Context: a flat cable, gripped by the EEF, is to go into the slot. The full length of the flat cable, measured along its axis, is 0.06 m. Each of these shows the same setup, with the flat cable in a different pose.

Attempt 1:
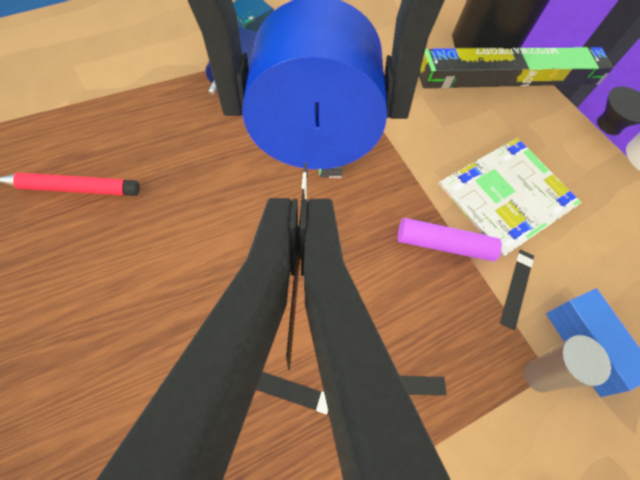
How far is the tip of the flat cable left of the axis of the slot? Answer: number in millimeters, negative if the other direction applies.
+2.7

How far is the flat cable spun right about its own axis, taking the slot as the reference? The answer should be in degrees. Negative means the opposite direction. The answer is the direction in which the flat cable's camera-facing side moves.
+1

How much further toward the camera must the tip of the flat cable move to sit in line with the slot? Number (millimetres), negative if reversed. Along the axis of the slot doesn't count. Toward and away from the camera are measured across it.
+0.5

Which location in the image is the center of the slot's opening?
[317, 115]

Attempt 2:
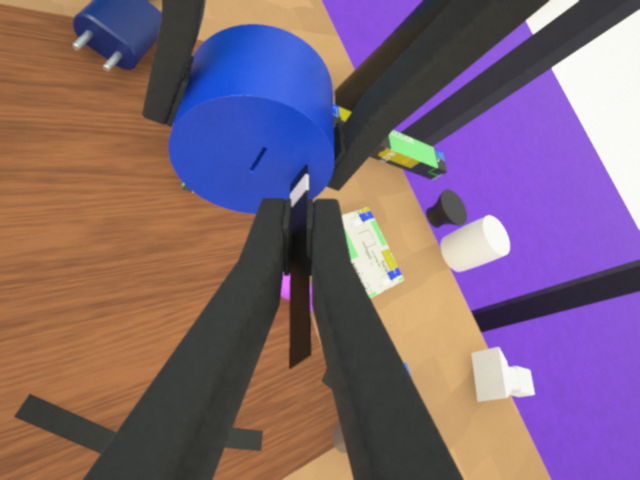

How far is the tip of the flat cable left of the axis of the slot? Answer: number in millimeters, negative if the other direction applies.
-12.6

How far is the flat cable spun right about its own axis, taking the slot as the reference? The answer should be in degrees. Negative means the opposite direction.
0

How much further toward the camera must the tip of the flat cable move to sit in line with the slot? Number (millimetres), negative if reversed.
+4.6

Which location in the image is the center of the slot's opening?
[258, 160]

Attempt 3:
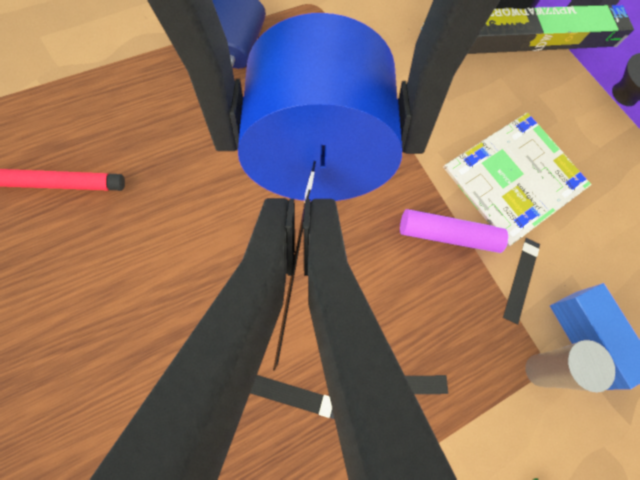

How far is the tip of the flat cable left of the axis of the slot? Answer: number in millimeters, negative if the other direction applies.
+3.3

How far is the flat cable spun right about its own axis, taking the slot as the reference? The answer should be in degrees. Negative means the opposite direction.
+10

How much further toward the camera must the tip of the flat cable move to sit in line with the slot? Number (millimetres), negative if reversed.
+3.9

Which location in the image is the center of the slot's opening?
[323, 156]

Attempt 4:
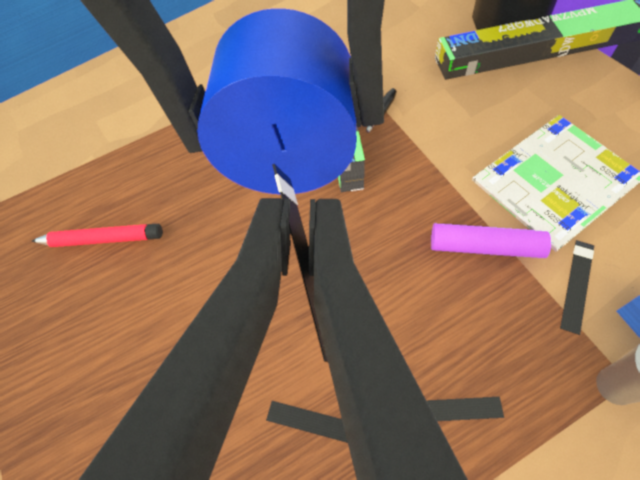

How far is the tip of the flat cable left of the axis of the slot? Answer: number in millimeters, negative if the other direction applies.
-1.6

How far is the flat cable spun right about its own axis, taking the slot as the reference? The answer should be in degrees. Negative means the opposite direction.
-14

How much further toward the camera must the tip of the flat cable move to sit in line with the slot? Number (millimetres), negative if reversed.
+4.5

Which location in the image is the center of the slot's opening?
[279, 138]

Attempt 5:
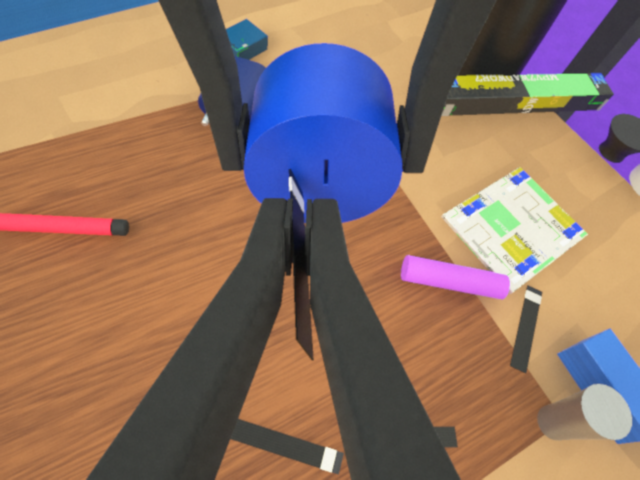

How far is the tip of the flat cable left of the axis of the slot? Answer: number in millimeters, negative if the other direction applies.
+9.3

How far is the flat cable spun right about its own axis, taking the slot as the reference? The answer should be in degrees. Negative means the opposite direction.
-19

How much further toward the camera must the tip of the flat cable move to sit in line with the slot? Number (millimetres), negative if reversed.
+3.4

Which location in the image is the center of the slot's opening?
[326, 172]

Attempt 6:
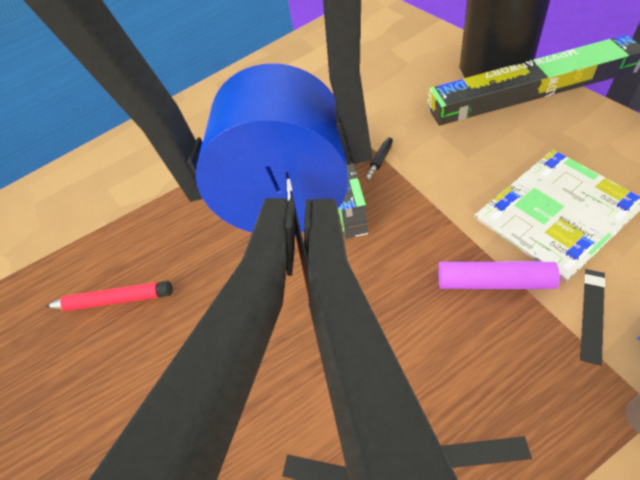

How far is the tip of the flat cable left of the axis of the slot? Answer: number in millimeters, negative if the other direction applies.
-4.6

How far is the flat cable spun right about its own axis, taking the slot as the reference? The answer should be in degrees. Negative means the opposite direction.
+16

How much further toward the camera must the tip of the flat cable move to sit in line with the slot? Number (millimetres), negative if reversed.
-1.1

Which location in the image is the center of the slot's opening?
[273, 179]
